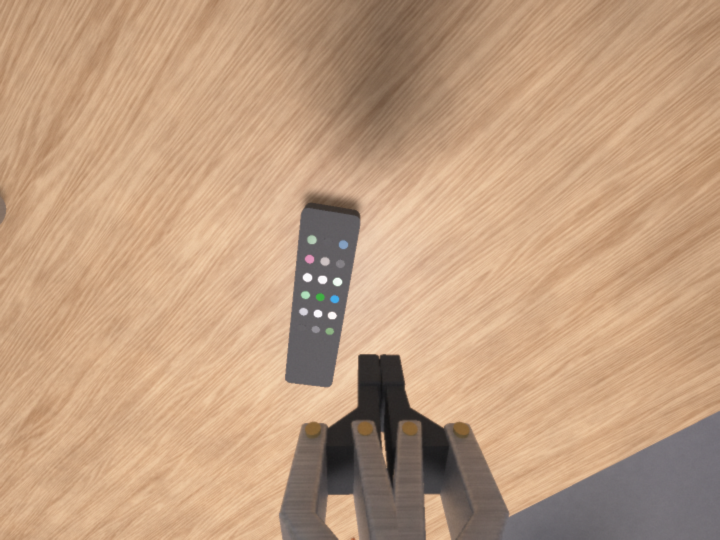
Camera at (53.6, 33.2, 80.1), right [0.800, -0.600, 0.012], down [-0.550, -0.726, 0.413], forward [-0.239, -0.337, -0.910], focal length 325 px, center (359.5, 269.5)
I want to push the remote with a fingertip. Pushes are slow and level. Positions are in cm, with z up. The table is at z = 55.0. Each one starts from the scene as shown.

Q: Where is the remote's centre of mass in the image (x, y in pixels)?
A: (319, 304)

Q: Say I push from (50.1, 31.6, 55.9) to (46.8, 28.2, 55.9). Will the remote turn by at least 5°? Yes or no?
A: No

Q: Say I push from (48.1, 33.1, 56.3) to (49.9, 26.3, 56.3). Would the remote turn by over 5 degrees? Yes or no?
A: Yes

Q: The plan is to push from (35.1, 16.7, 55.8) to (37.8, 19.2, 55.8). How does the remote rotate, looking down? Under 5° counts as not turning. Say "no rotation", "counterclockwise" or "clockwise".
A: no rotation

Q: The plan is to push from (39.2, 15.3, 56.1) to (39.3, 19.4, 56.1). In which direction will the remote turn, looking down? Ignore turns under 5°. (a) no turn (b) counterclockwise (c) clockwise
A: c

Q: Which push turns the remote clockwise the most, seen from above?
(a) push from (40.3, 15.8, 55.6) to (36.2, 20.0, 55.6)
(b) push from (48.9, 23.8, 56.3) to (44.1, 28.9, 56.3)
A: (a)
